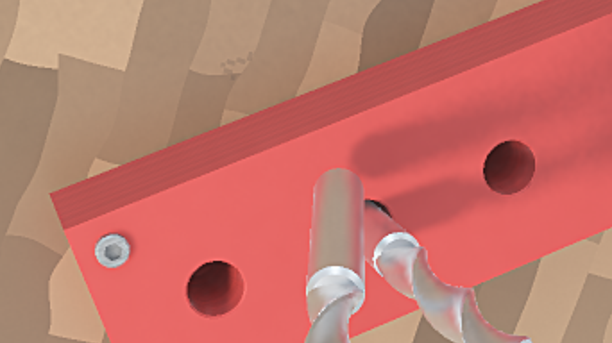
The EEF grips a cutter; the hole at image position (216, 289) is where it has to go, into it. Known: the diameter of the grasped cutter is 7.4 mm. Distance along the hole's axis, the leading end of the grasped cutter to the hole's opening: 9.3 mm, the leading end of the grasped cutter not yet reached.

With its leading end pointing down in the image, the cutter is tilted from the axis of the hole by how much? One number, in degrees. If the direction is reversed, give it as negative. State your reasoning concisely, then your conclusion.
Leading end at (339, 189)
30 mm back along its center line: (336, 275)
If it were straight, that would be at (405, 249)
The difference has a component of 23.7 px down in the image
At about 7.31 px/mm, that's 23.7 / 7.31 = 3.2 mm
Its rear end leans asin(3.2 / 30) = 6° that way, so its leading end points up in the image
Final answer: -6

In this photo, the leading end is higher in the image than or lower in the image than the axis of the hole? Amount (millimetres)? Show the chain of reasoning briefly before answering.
Leading end at (339, 189), hole at (216, 289)
Gap along the axis ≈ 9.3 mm
Pushed straight in, it lands at (321, 174)
Its miss has a component of 105.2 px up in the image
Scale that way ≈ 6.17 px/mm
Offset = 105.2 / 6.17 = 17.1 mm
Final answer: Higher, 17.1 mm

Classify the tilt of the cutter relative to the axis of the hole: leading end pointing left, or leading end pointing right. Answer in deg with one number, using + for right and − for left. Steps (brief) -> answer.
Leading end at (339, 189)
30 mm back along its center line: (336, 275)
If it were straight, that would be at (405, 249)
The difference has a component of 65.7 px left
At about 7.39 px/mm, that's 65.7 / 7.39 = 8.9 mm
Its rear end leans asin(8.9 / 30) = 17° that way, so its leading end points right
Final answer: 17

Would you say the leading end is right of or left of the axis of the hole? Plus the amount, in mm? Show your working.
Leading end at (339, 189), hole at (216, 289)
Gap along the axis ≈ 9.3 mm
Pushed straight in, it lands at (321, 174)
Its miss has a component of 108.0 px right
Scale that way ≈ 6.3 px/mm
Offset = 108.0 / 6.3 = 17.1 mm
Final answer: Right, 17.1 mm
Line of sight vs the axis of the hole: 22 degrees
